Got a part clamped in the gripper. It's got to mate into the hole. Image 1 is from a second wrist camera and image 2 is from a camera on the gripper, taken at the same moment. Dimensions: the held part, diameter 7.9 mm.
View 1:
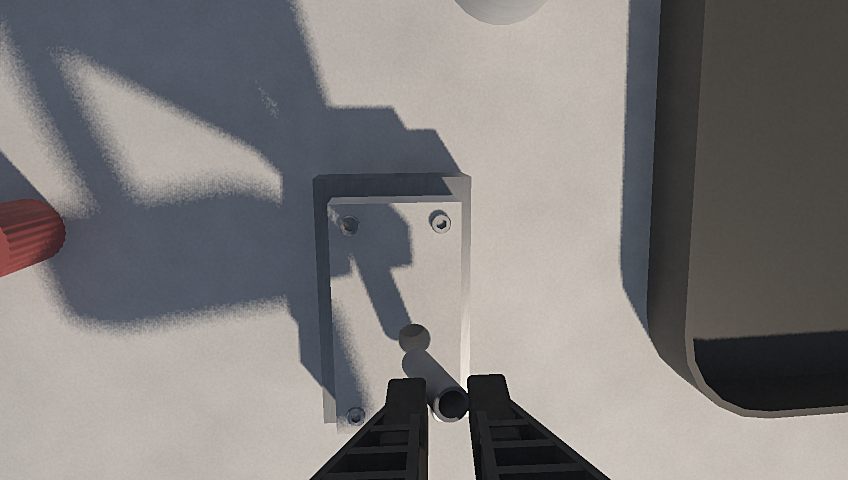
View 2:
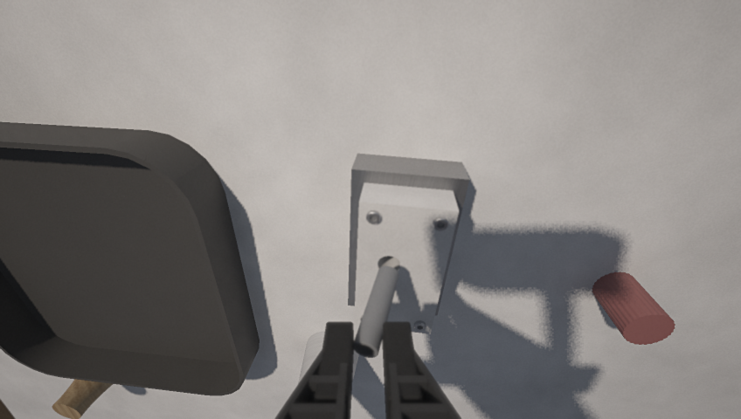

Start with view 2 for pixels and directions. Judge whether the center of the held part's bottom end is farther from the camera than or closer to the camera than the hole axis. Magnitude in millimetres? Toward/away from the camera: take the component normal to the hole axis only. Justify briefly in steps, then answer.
View 2: tip at (388, 273), hole at (388, 265)
View 1: tip at (416, 362), hole at (414, 339)
Let g be the gap along the axis, d the offset away from view 2's camera, and s the offset to the right in view 2
s ≈ 0.1 mm
In view 2 it looks 3.1 mm out along the axis: 0.65 g + 0.76 d = 3.1
In view 1 it looks 6.1 mm out along the axis: 0.37 g - 0.92 d - 0.12 s = 6.1
Solving: g = 8.5 mm, d = -3.2 mm
=> Closer, 3.2 mm
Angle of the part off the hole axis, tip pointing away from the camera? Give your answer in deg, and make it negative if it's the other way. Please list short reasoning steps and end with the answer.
If it were straight, the part would be seen about 42° from end-on
It's seen about 49° from end-on
Its tail end leans 49 - 42 = 7° farther from the camera, so its tip points closer to the camera
=> -7
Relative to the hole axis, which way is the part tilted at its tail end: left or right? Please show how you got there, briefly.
Tip at (388, 273)
30 mm back along its center line: (365, 349)
If it were straight, that would be at (383, 345)
The difference has a component of 18.4 px left
At about 3.48 px/mm, that's 18.4 / 3.48 = 5.3 mm
Its tail end leans asin(5.3 / 30) = 10° that way, so its tip points right
=> Left
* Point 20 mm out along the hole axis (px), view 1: (419, 370)
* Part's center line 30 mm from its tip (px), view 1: (451, 403)
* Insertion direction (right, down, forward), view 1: [-0.08, -0.19, 0.98]
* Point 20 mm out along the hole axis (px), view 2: (386, 303)
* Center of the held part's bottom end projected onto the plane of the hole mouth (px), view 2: (389, 258)
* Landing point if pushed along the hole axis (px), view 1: (414, 350)
